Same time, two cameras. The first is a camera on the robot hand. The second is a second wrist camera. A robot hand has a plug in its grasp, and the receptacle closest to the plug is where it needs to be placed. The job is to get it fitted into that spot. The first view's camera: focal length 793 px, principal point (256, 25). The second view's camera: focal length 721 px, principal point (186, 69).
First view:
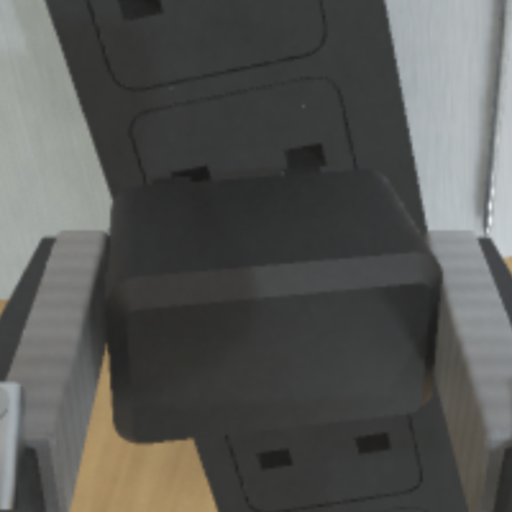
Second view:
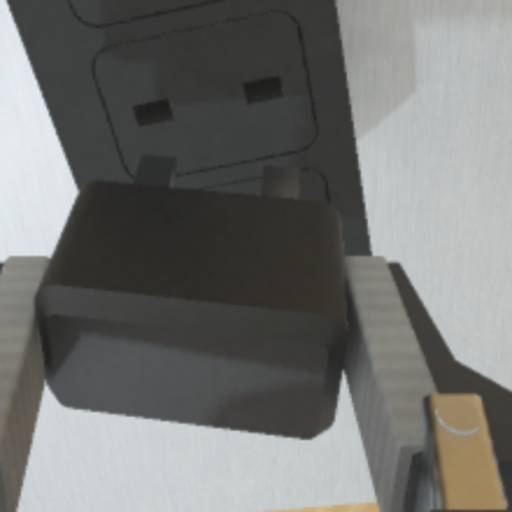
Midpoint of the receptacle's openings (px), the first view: (248, 169)
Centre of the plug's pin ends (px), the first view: (236, 182)
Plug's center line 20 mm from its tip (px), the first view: (253, 248)
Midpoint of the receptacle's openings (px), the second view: (207, 101)
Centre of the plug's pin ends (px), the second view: (219, 168)
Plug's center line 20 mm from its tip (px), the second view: (206, 246)
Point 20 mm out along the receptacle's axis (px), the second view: (212, 161)
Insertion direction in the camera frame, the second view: [-0.02, -0.47, 0.88]
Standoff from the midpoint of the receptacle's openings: 14.1 mm
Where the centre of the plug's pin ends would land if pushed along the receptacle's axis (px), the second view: (215, 126)
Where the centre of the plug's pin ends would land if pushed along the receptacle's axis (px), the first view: (239, 142)

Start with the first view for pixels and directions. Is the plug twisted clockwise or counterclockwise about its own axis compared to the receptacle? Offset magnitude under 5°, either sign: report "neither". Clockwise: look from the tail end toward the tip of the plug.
Clockwise

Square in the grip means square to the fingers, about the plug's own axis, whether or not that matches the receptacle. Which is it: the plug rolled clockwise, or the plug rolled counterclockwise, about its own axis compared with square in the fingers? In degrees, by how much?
0°

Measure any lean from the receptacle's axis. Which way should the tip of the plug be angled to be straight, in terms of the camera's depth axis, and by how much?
Toward the camera, 3°

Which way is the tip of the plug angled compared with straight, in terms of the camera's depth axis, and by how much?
Away from the camera, 3°

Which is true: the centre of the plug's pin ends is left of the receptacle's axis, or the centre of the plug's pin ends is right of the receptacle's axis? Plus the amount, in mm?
Left, 1.9 mm

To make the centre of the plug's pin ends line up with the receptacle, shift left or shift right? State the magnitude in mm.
Right, 1.9 mm

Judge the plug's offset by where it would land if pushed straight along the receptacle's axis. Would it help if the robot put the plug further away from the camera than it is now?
Yes

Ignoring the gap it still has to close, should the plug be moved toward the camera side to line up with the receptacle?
No

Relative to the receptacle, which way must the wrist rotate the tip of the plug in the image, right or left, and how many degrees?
Right, 9 degrees
